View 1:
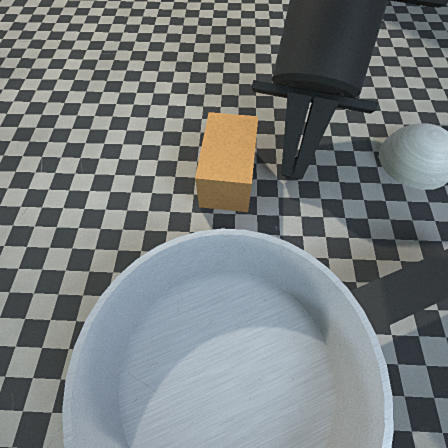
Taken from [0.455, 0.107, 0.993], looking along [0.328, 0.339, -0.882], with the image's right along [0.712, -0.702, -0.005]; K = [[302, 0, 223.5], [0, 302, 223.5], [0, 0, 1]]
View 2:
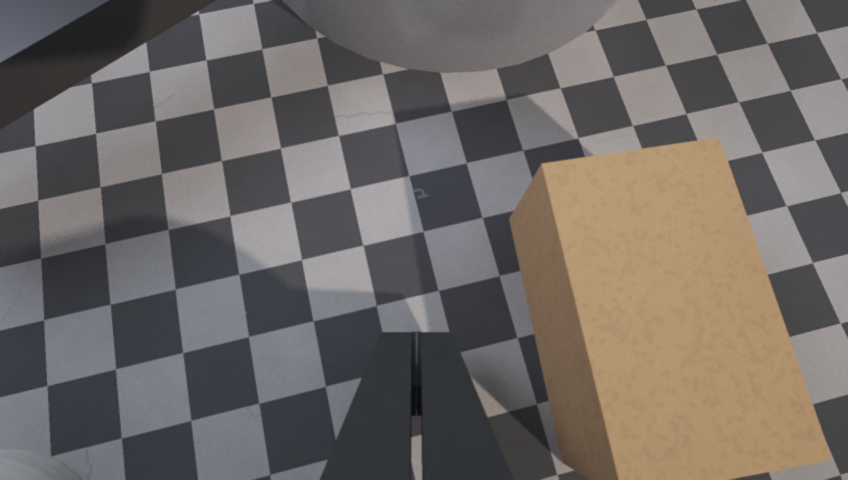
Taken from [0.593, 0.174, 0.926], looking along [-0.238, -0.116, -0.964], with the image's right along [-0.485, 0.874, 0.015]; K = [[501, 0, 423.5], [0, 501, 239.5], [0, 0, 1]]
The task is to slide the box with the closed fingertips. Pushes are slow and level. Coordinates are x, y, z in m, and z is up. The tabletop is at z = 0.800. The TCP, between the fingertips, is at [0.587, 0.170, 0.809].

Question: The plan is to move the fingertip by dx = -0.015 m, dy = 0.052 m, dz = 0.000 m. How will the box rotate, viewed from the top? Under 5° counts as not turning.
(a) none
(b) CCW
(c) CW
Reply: b

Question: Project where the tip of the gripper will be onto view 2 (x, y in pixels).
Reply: [652, 402]

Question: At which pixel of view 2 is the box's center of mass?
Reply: [634, 312]

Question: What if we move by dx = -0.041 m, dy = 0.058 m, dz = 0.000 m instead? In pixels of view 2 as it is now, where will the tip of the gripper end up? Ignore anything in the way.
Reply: [716, 313]

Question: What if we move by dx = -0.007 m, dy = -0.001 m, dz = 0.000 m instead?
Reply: [427, 318]

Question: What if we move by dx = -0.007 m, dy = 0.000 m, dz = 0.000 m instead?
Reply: [431, 318]
